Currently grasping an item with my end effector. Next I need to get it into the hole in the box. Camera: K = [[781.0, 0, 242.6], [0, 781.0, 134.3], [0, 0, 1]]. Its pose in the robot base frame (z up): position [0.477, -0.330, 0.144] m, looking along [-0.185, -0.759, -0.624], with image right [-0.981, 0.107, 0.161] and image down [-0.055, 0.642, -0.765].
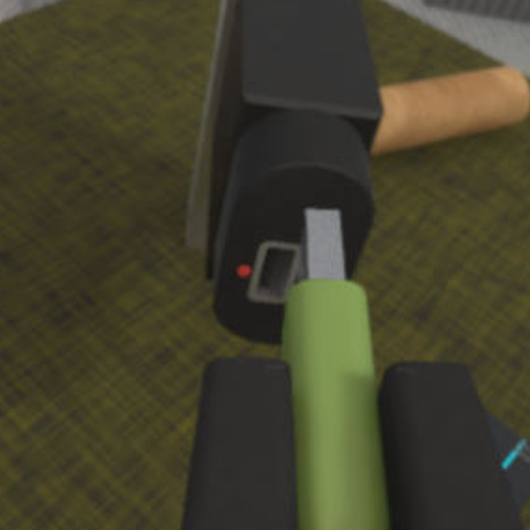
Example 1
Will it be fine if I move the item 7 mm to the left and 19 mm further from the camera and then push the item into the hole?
Not yet. Swing the item's tail end 5° nearer to the camera, pivoting on its tip. Roll it 8° clockwise, as seen from its tail end. Then make that move, and guide it straight in.

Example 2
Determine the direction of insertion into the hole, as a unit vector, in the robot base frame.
[-0.11, -0.99, 0.00]

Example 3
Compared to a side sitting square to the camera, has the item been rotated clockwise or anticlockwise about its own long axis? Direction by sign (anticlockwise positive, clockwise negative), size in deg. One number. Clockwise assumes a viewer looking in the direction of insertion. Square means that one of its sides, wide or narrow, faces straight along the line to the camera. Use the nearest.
-8

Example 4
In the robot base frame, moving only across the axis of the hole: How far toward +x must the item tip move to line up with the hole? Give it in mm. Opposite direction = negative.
2

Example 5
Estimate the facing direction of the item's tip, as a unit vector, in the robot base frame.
[-0.12, -0.99, 0.08]
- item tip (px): [318, 237]
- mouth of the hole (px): [275, 273]
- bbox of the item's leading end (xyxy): [298, 207, 339, 264]
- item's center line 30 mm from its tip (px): [330, 455]
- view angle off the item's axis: 51°
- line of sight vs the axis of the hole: 49°
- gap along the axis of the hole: 11 mm
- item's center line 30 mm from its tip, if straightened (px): [337, 444]
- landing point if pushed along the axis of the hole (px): [312, 184]
